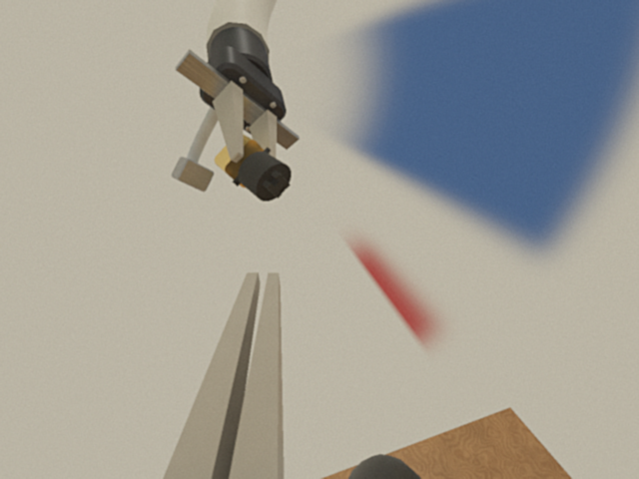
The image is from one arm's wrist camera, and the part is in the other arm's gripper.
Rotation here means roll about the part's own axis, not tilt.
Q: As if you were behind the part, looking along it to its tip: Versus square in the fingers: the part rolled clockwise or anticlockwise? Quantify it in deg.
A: 12° anticlockwise

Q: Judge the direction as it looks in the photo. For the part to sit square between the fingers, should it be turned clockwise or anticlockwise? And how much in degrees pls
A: 12° anticlockwise
